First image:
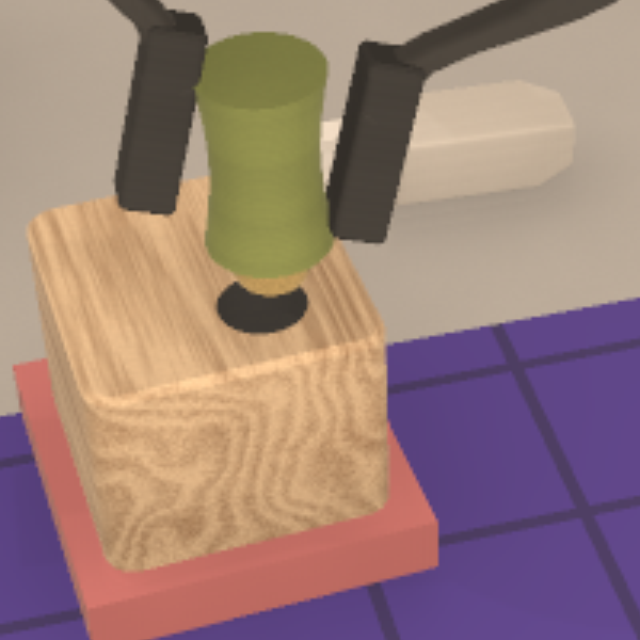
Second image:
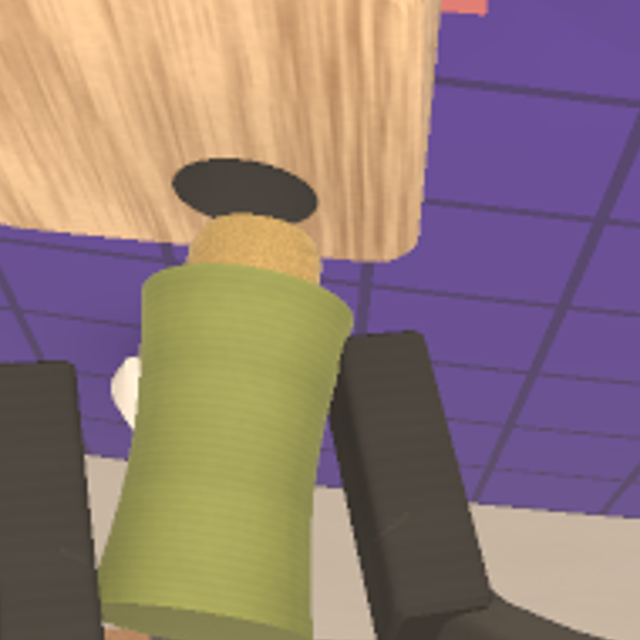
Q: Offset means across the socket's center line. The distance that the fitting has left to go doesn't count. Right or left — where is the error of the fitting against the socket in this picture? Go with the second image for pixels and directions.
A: Right

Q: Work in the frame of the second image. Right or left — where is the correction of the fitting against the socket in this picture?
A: Left
